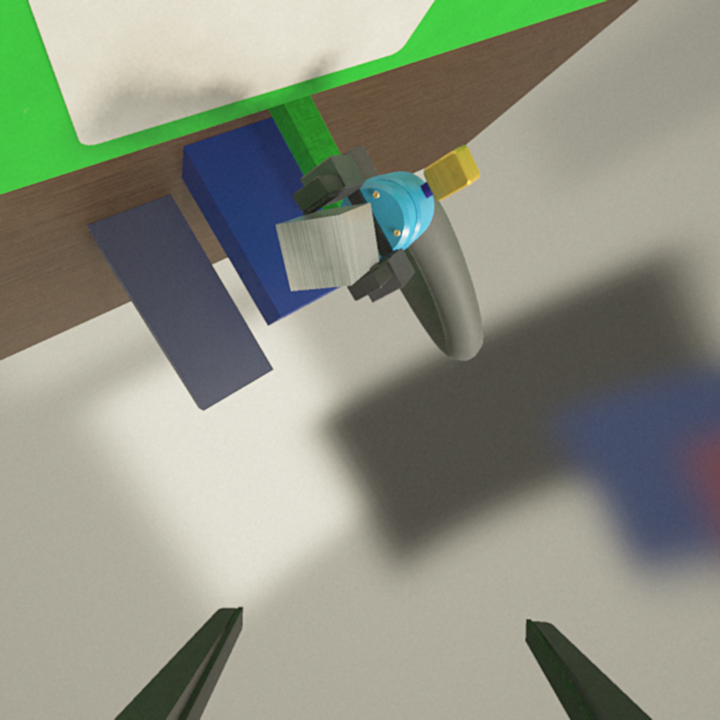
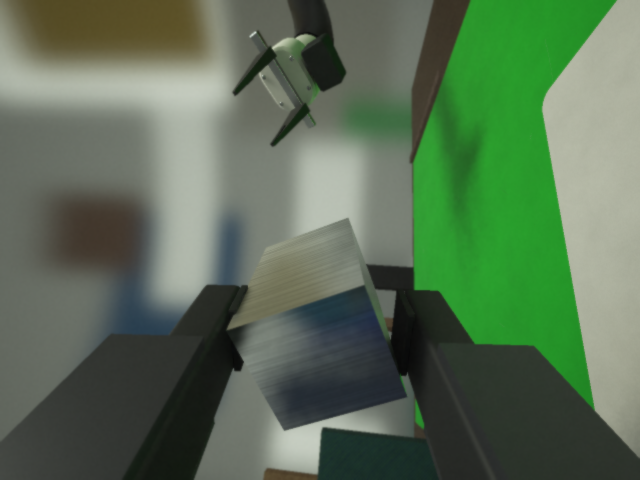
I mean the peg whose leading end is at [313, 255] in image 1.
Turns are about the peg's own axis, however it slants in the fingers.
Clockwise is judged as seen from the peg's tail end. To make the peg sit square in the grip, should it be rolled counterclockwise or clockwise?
clockwise
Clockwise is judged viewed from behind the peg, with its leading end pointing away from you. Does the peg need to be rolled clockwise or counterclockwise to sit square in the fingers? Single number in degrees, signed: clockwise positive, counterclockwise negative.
22
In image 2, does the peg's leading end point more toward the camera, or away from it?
away
